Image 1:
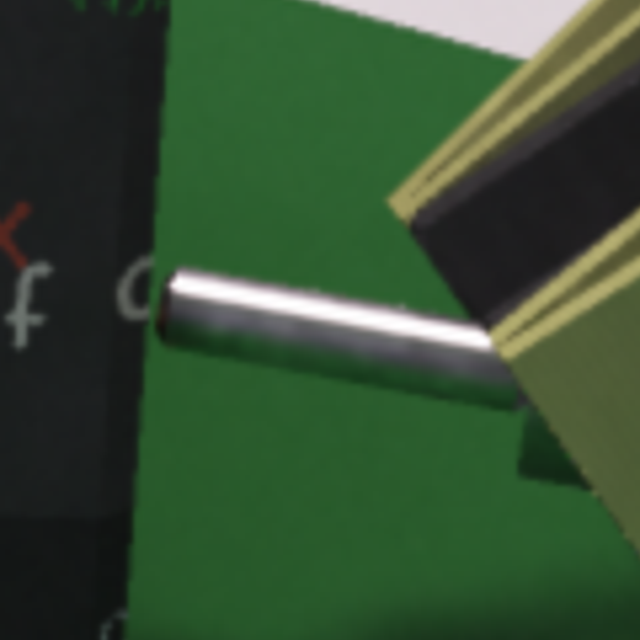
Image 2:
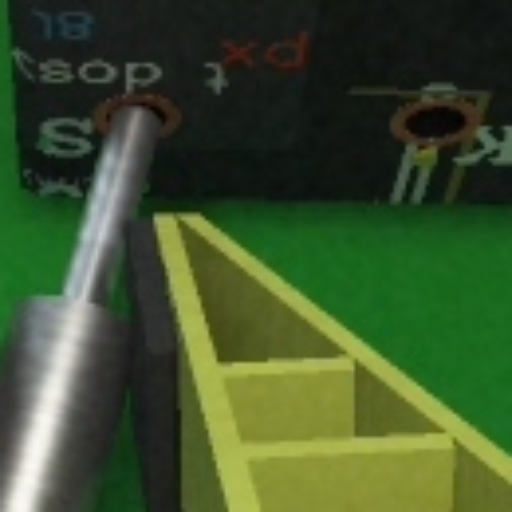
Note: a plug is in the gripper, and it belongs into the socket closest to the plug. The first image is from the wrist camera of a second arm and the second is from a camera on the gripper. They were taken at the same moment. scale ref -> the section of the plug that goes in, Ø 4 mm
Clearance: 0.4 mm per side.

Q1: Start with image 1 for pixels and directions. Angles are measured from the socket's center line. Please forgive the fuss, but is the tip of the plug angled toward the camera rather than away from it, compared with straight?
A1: No
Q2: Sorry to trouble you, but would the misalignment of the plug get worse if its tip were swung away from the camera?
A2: Yes
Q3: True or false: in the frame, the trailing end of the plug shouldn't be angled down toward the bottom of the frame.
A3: True
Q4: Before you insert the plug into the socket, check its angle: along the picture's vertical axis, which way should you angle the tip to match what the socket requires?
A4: Down
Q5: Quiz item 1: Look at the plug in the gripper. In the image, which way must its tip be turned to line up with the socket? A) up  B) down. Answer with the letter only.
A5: B
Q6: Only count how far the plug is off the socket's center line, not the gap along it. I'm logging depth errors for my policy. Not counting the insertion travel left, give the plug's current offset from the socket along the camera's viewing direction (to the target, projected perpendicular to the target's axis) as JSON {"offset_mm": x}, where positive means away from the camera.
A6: {"offset_mm": -0.8}
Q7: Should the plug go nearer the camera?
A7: No
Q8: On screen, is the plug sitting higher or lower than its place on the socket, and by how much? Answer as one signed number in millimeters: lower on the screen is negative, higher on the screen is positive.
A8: +2.7 mm
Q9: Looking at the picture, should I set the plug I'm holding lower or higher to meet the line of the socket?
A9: lower
